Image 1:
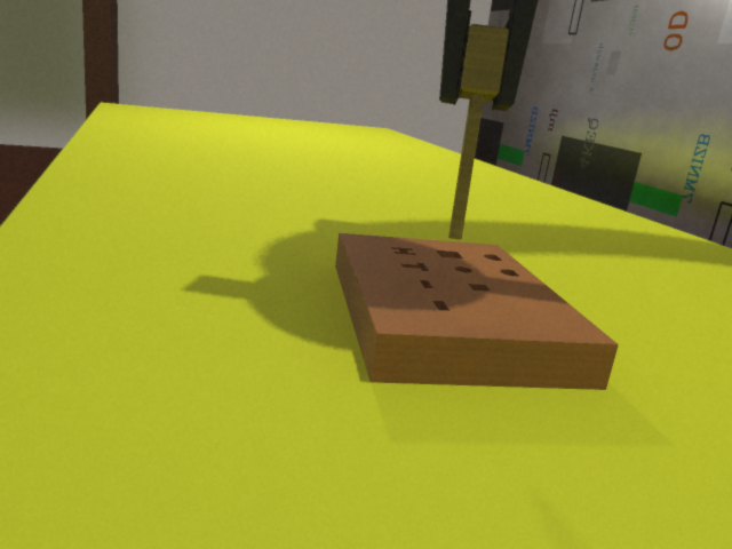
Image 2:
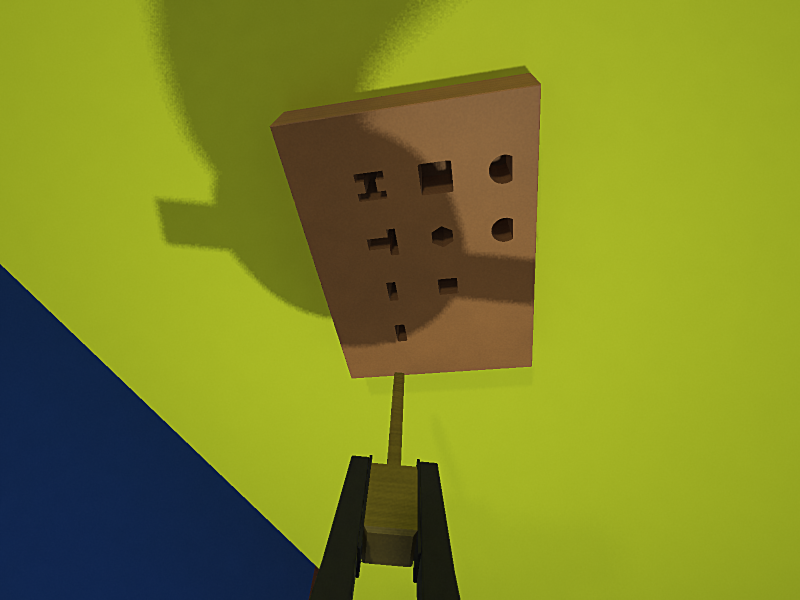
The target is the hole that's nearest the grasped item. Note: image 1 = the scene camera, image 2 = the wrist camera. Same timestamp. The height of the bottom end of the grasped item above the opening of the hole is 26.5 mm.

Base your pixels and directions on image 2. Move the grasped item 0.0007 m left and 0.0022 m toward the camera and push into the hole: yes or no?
No. Tilt the grasped item's tail end 14° away from the camera, pivoting on its tip. Twist it 13° counterclockwise, as seen from its tail end. Then make that move, and push it straight in.
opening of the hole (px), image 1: [440, 305]
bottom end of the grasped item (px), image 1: [454, 239]
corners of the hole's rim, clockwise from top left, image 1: [432, 300], [443, 301], [450, 310], [438, 310]
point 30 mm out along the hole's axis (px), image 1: [454, 227]
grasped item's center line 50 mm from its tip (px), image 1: [476, 96]
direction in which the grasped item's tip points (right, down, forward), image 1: [-0.14, 0.99, 0.08]
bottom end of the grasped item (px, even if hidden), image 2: [398, 381]
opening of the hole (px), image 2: [401, 333]
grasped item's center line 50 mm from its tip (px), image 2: [392, 479]
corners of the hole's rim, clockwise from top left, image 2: [394, 325], [404, 324], [407, 340], [397, 341]
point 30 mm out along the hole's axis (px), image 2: [396, 384]
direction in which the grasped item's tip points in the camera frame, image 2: [0.03, -0.39, 0.92]
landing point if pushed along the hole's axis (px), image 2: [402, 336]
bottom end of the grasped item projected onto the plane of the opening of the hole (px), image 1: [443, 307]

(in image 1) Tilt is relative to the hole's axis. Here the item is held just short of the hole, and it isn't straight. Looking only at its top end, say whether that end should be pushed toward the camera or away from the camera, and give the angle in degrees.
Toward the camera, 14°

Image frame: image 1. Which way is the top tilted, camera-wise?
Away from the camera.
